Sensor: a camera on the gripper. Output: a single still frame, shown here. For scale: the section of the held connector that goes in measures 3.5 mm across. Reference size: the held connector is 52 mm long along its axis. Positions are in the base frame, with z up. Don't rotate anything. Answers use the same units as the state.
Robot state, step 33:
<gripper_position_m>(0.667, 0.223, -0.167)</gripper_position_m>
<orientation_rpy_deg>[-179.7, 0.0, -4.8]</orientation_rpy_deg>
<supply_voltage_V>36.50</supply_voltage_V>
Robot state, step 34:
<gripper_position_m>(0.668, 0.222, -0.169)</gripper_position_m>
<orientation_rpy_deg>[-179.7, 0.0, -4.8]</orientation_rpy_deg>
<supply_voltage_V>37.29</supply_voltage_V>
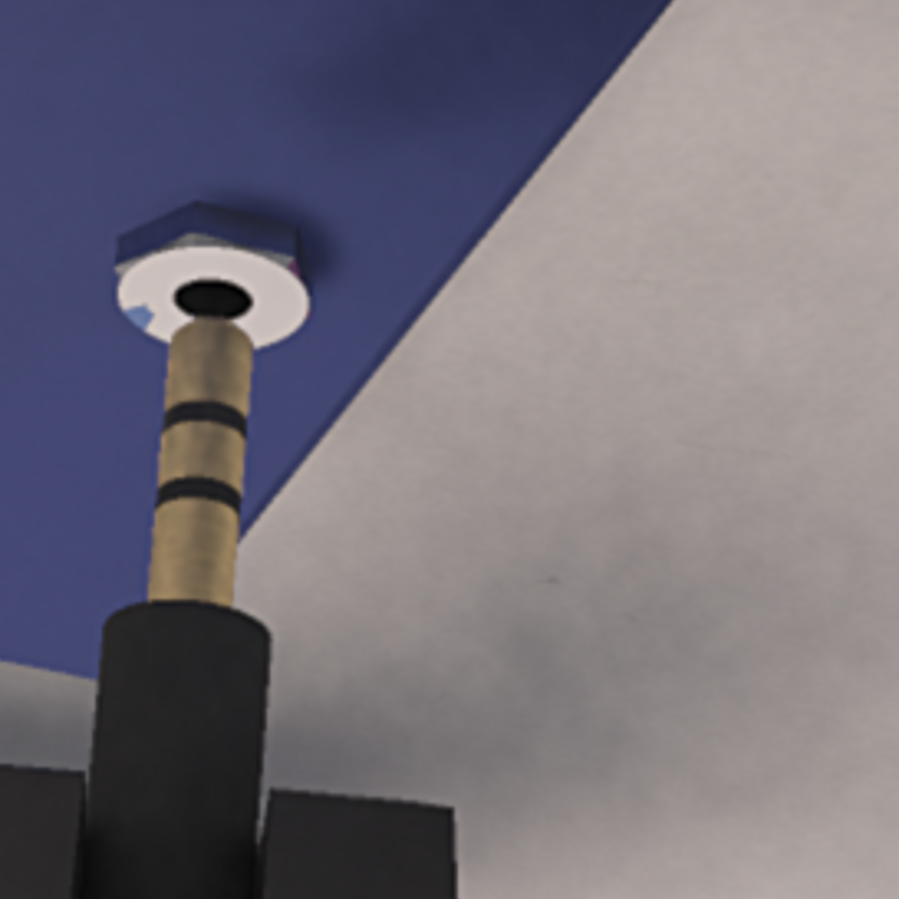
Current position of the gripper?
(0.668, 0.222, -0.169)
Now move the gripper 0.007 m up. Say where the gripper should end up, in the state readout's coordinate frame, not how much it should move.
(0.668, 0.222, -0.162)
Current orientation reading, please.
[-179.7, 0.0, -4.8]
